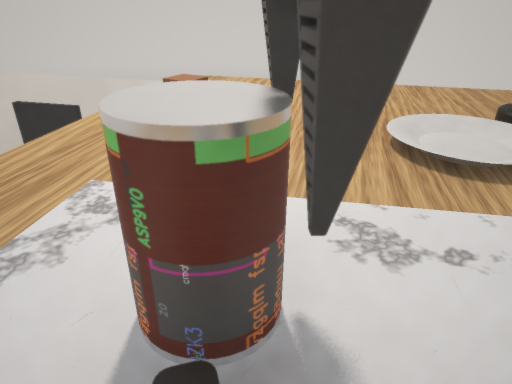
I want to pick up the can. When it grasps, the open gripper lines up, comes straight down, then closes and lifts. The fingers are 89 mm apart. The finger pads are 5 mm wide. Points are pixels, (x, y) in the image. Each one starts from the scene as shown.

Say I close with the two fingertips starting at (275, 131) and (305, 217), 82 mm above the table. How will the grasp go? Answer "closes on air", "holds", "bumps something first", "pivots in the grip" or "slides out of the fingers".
slides out of the fingers

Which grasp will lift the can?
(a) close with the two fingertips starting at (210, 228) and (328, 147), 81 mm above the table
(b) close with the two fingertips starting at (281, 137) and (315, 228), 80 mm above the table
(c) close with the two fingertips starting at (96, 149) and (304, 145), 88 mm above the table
(c)

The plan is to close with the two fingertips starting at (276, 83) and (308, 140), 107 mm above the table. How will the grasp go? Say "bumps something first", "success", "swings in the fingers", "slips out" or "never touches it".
slips out

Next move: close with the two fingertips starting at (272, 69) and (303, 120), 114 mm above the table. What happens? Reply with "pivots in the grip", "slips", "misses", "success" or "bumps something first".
misses

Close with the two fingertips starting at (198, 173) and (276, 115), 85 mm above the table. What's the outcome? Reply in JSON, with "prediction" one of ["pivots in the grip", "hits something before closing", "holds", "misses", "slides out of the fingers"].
{"prediction": "hits something before closing"}

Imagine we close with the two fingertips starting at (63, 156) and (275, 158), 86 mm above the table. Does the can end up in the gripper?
No
